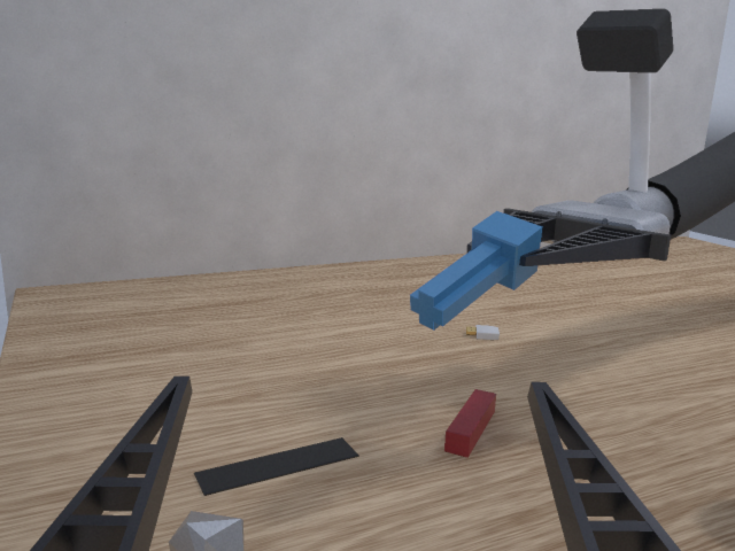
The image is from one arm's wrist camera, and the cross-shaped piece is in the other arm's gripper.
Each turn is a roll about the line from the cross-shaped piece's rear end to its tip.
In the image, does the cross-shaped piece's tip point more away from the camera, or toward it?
Toward

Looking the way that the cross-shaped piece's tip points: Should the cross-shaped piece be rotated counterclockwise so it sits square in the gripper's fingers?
No

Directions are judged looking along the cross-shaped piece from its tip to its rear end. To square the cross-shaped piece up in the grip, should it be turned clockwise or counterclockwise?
Counterclockwise

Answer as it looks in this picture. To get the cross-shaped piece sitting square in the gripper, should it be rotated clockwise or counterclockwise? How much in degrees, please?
10° counterclockwise

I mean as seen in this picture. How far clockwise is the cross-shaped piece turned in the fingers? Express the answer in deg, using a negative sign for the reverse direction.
10
